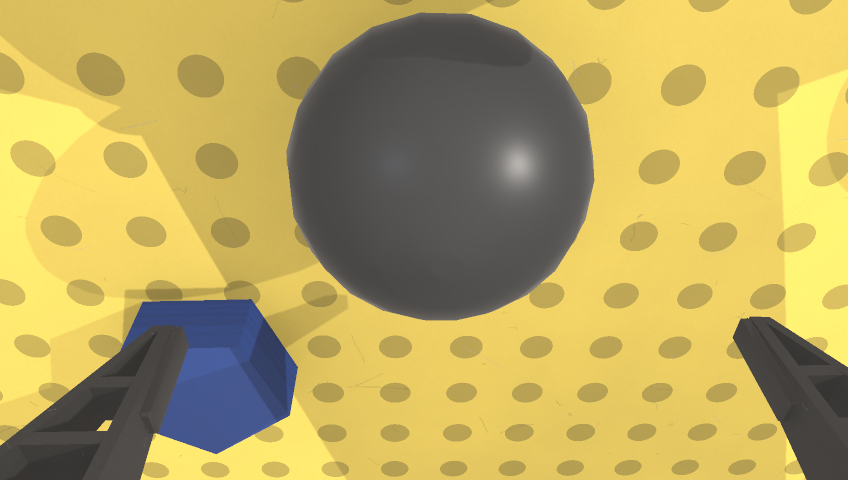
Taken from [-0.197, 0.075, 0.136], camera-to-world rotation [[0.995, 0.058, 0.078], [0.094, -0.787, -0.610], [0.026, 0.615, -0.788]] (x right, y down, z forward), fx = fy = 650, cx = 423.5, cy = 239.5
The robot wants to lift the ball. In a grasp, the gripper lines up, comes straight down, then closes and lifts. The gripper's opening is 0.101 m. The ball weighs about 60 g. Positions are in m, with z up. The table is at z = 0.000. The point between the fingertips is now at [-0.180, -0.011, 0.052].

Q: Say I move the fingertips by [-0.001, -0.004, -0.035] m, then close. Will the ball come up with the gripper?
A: No

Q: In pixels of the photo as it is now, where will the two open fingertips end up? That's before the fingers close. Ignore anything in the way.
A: [224, 235] and [664, 230]

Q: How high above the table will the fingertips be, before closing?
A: 0.017 m
